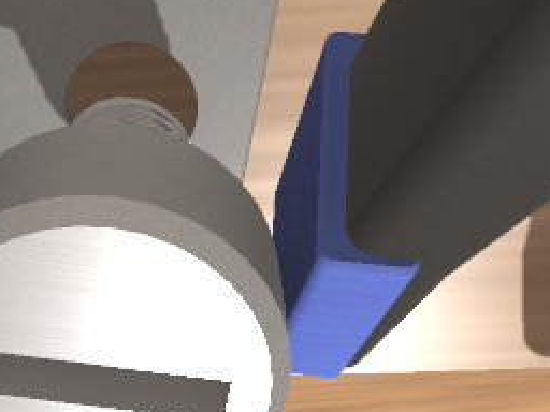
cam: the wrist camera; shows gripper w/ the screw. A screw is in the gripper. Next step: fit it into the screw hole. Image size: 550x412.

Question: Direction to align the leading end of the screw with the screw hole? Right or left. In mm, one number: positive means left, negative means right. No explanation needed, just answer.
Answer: +0.9
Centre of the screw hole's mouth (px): (130,109)
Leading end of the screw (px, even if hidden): (127,161)
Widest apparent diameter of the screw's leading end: 125 px
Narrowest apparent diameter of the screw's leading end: 118 px
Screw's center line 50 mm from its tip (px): (98,355)
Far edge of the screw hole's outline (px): (120,170)
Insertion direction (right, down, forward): [0.08, -0.57, 0.82]
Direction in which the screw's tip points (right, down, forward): [0.07, -0.57, 0.82]
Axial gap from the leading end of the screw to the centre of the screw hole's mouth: 11.2 mm
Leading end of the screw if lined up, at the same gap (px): (125,136)
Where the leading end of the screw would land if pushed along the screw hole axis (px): (132,132)
